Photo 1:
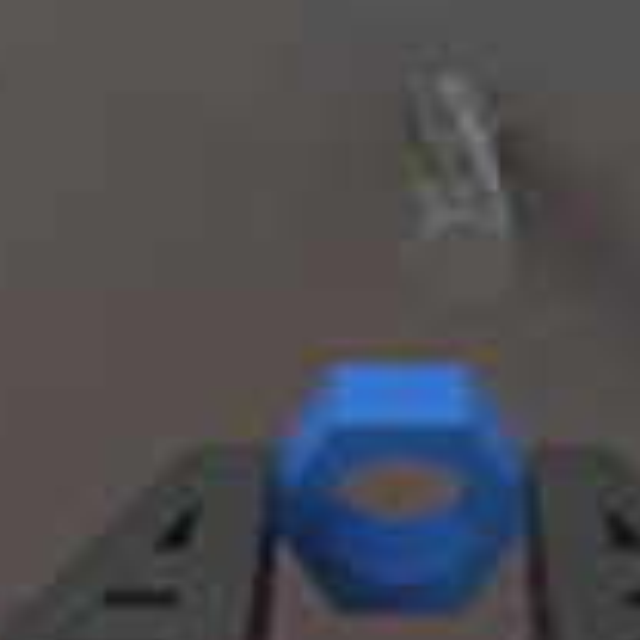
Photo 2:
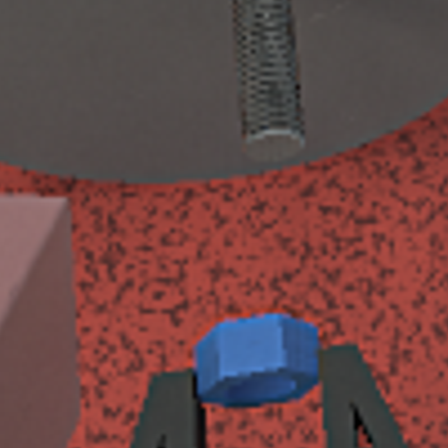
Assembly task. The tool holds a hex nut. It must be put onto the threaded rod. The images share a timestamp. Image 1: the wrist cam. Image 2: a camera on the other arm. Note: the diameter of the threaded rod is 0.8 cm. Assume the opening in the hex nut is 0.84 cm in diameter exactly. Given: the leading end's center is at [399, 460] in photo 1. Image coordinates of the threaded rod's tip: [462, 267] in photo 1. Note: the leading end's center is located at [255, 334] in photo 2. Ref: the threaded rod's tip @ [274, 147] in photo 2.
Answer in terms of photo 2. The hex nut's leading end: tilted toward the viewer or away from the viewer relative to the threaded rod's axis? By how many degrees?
Toward, 2°
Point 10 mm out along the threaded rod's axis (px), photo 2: [280, 218]
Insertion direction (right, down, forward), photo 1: [0.00, -0.50, 0.87]
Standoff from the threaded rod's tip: 24 mm
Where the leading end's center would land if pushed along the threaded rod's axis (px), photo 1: [399, 296]
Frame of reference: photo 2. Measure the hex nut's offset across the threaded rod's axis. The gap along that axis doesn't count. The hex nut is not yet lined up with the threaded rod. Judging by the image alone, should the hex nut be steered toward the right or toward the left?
Toward the right
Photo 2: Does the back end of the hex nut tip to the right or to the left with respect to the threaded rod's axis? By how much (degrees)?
Right, 1°
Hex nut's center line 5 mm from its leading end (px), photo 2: [259, 374]
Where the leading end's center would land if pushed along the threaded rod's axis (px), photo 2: [242, 160]
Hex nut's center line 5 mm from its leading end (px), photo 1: [400, 505]
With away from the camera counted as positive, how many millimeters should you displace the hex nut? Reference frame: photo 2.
-3 mm
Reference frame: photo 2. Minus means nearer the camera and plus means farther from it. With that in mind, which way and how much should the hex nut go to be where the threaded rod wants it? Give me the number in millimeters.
-3 mm
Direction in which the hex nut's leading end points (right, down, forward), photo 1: [-0.01, -0.53, 0.85]
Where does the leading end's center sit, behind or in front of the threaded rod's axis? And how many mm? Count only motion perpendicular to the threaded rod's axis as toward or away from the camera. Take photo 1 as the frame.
Behind, 2 mm
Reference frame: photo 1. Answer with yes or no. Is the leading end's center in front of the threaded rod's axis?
No
